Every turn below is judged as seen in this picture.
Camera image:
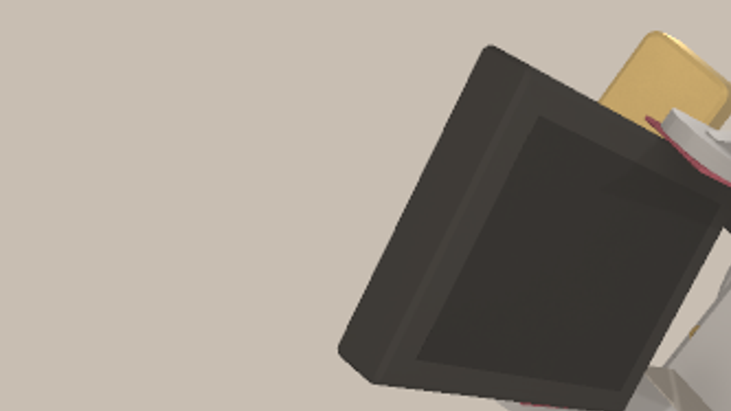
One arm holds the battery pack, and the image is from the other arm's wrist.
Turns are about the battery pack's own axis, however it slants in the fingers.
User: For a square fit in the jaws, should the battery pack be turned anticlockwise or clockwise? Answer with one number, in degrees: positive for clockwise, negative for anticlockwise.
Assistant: 12
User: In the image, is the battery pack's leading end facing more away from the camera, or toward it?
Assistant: Toward
